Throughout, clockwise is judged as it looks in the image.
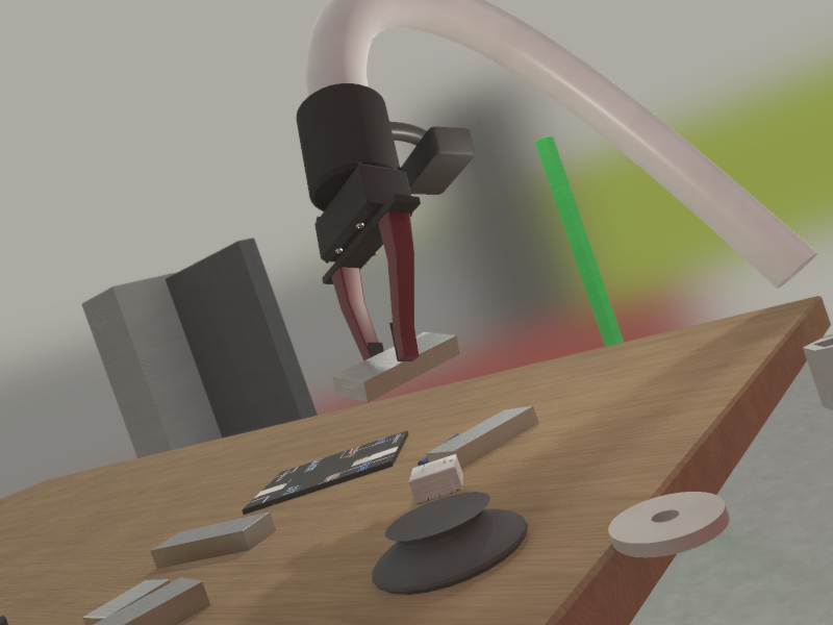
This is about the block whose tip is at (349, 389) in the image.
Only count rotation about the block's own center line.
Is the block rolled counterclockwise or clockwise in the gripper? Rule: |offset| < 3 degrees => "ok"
clockwise
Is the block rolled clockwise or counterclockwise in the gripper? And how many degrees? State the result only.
clockwise, 31 degrees
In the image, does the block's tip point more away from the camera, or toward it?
toward
